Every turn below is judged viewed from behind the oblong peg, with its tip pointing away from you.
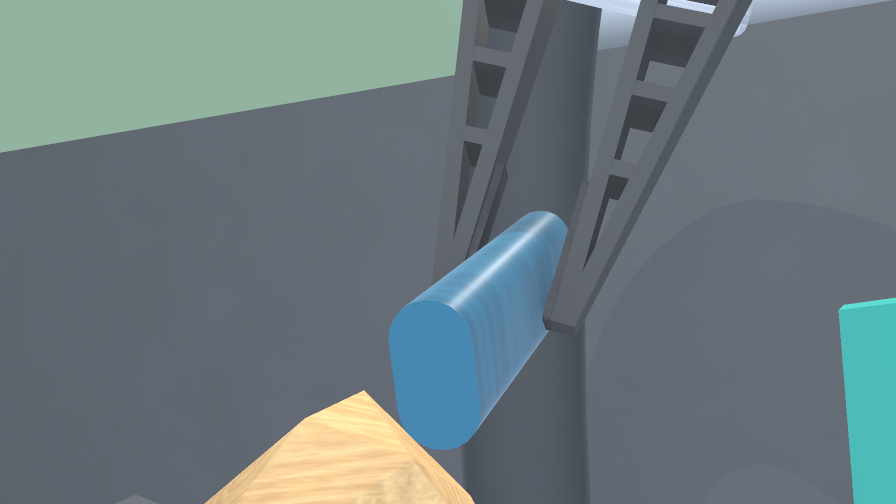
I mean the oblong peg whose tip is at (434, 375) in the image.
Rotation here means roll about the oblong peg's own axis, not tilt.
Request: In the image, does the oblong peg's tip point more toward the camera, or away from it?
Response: Toward
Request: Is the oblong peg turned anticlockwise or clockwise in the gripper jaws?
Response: Clockwise
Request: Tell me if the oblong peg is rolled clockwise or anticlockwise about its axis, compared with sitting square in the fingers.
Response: Clockwise
